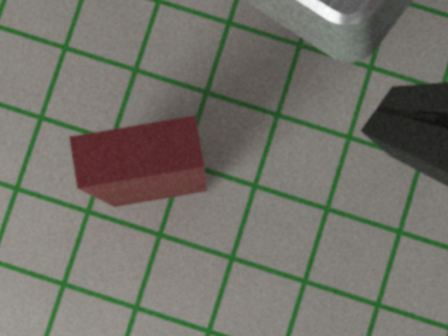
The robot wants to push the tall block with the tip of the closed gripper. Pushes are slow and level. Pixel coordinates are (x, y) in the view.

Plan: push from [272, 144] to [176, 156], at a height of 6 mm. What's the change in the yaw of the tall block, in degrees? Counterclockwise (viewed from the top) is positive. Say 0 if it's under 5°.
20
